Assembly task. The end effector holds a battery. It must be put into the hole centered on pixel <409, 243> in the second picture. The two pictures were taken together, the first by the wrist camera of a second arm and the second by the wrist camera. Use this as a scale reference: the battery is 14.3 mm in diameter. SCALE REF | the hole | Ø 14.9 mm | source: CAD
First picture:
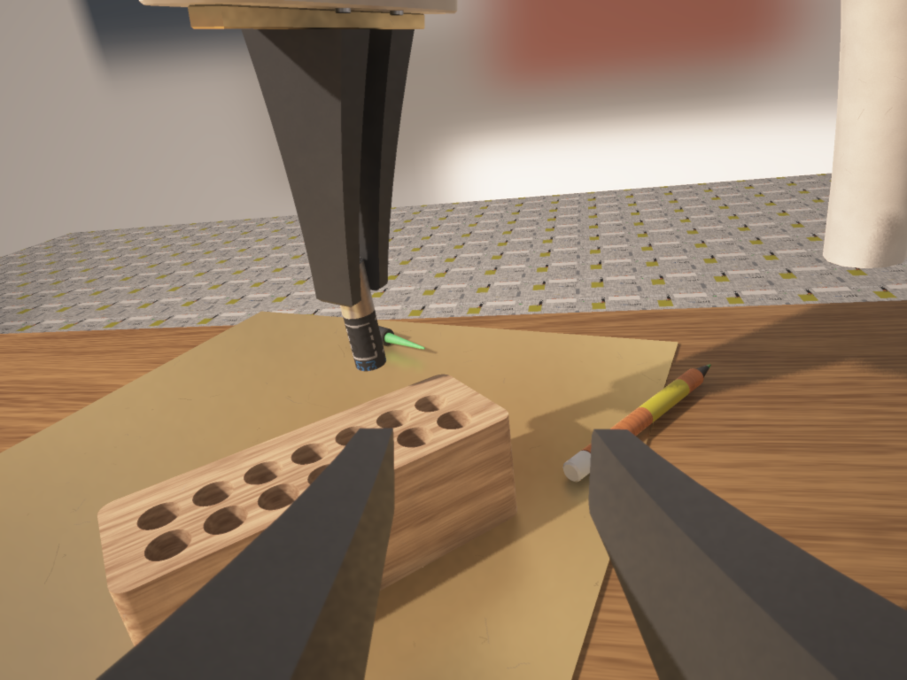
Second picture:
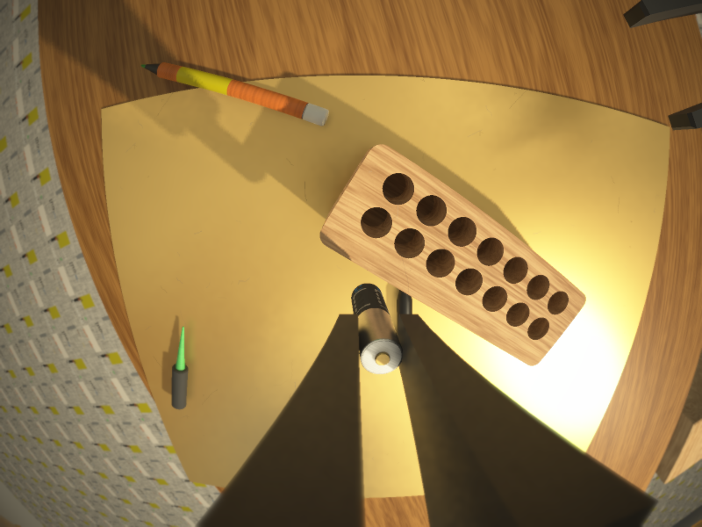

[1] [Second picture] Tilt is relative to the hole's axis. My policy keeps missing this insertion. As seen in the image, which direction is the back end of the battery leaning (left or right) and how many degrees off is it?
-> Right, 4 degrees

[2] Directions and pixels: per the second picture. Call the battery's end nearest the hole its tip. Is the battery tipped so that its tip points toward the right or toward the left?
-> Its tip points toward the left.

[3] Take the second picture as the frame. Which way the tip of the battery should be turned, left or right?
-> It should be turned to the right.

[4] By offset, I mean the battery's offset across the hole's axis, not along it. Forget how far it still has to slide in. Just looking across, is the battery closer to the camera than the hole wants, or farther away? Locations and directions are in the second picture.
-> farther away

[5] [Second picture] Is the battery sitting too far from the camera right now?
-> Yes

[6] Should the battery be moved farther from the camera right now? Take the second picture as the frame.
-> No

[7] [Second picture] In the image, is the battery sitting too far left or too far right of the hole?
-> Left
